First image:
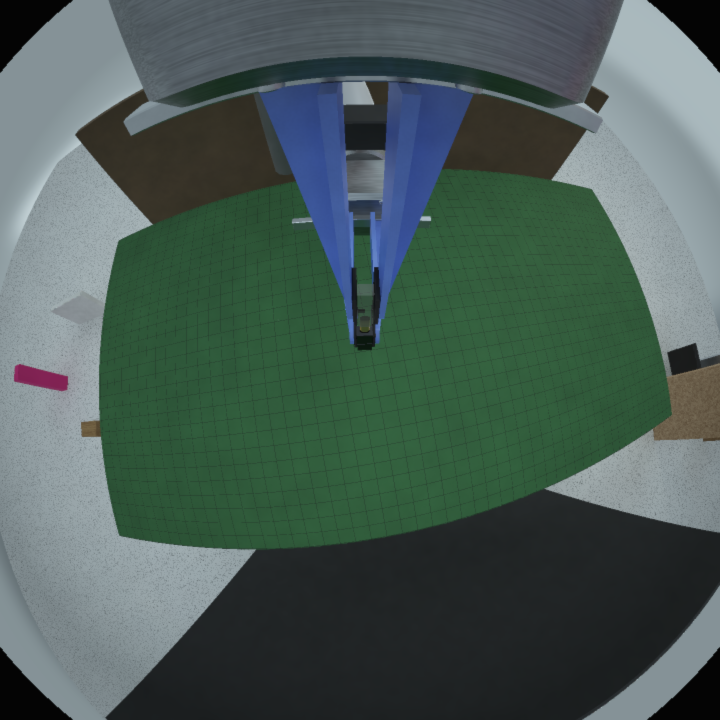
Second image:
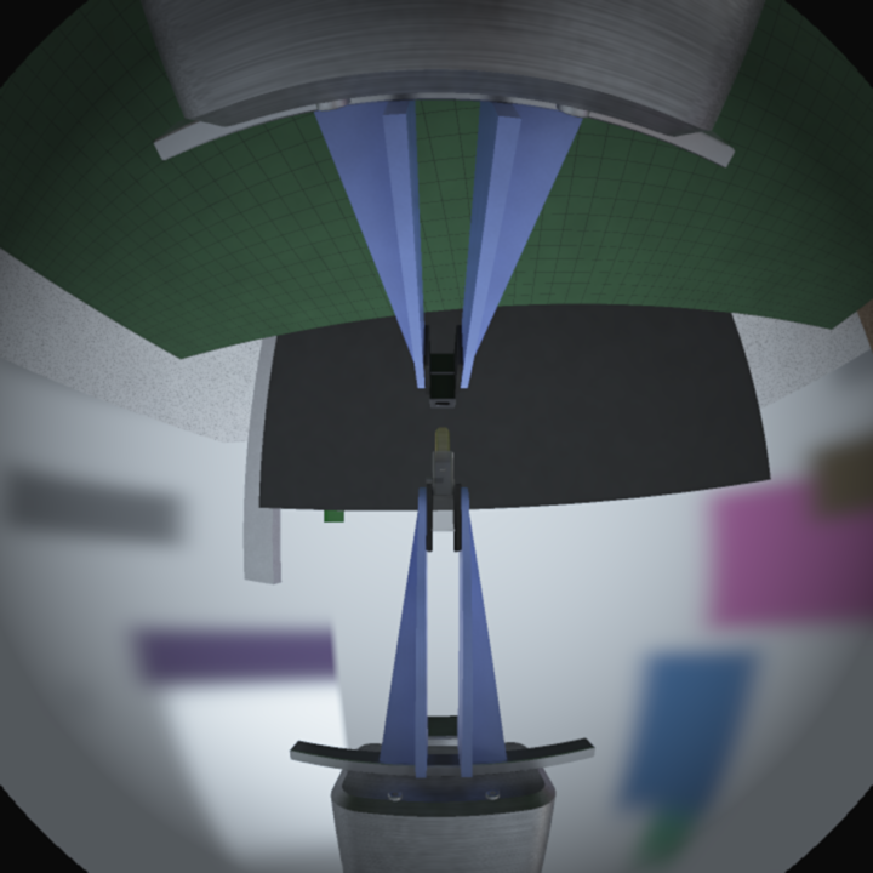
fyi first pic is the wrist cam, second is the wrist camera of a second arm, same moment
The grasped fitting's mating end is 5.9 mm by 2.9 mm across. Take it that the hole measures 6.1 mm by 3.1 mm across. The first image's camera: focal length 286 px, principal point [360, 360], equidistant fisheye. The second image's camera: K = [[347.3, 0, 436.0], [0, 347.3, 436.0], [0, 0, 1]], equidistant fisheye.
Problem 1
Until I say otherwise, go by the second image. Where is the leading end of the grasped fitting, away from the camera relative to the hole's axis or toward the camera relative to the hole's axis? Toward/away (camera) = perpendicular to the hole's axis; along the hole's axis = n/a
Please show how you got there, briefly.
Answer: The second image: tip at [442, 428], hole at [442, 404]
The first image: tip at [364, 330], hole at [364, 330]
Let g be the gap along the axis, d the offset away from the second image's camera, and s the offset to the right in the second image
s ≈ -0.2 mm
In the second image it looks 10.1 mm out along the axis: 0.88 g + 0.48 d = 10.1
In the first image it looks 0.0 mm out along the axis: 0.47 g - 0.88 d + 0.04 s = 0.0
Solving: g = 8.9 mm, d = 4.7 mm
Final answer: Away
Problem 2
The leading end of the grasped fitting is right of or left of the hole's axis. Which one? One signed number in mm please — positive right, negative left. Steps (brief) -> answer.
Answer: Tip at [442, 428], hole at [442, 404]
Gap along the axis ≈ 9.0 mm
Pushed straight in, it lands at [442, 409]
Its miss has a component of 0.4 px left
Scale that way ≈ 2.39 px/mm
Offset = 0.4 / 2.39 = 0.2 mm
Final answer: -0.2
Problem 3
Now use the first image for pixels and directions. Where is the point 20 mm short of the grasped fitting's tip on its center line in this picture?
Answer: [365, 313]
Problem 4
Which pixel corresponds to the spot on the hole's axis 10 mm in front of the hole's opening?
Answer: [364, 322]
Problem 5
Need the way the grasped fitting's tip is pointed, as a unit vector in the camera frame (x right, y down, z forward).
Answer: [0.01, 0.38, 0.93]
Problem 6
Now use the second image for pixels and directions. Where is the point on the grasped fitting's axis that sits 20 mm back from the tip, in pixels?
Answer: [442, 474]
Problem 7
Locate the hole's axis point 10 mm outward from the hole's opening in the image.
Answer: [442, 425]
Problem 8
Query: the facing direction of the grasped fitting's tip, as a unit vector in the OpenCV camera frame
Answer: [-0.01, -0.92, 0.40]
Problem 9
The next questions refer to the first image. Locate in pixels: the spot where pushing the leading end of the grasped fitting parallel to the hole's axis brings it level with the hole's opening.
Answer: [364, 336]
